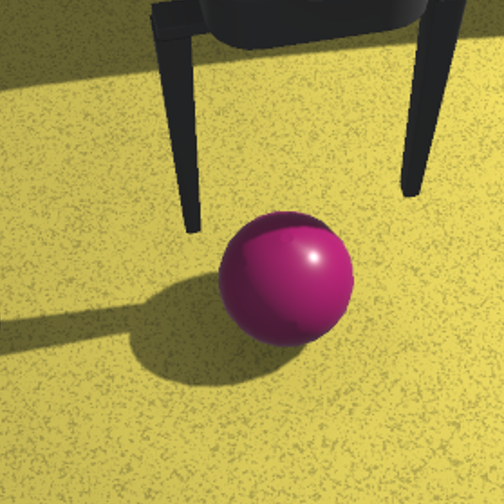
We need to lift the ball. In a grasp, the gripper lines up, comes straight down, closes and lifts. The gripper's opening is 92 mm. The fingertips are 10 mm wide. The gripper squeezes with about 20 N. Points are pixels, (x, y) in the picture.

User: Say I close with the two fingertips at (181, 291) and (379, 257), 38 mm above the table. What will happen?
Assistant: It's held firmly, and lifts cleanly.
